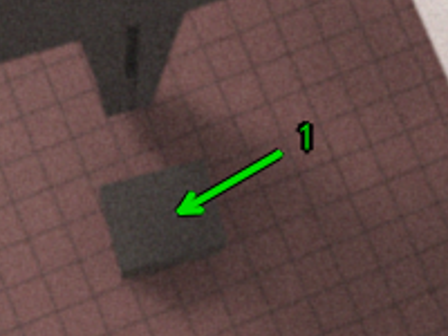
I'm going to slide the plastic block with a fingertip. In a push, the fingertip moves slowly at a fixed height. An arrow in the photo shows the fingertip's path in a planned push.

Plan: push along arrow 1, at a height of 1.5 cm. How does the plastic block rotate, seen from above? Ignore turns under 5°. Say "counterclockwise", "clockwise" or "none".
none
